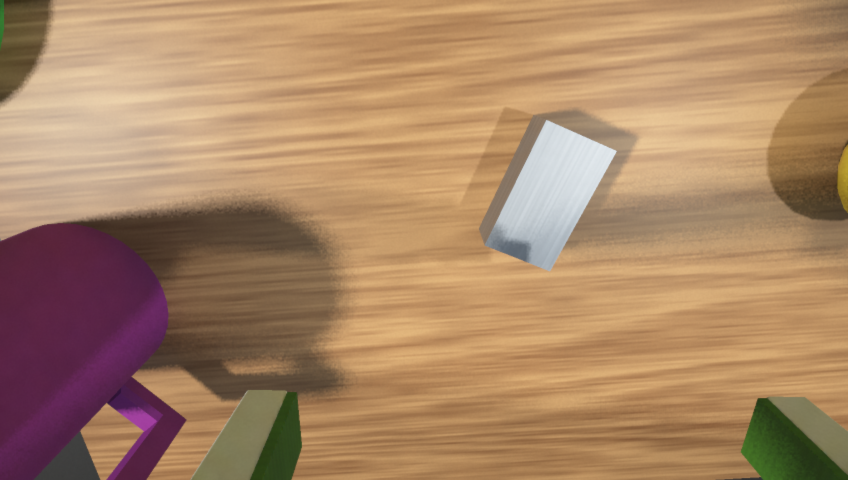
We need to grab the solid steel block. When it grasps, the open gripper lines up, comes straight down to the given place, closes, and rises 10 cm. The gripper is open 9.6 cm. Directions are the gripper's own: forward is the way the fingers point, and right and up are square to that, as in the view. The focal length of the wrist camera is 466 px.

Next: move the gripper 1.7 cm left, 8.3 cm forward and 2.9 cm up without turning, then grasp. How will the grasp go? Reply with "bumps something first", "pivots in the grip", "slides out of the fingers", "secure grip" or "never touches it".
bumps something first

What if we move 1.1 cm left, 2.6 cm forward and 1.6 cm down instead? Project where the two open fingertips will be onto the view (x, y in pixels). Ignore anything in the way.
(290, 398) and (633, 402)

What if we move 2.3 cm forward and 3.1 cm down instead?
(329, 449) and (666, 453)

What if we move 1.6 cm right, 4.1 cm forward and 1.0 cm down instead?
(389, 350) and (705, 354)

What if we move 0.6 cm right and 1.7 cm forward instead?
(342, 372) and (729, 377)
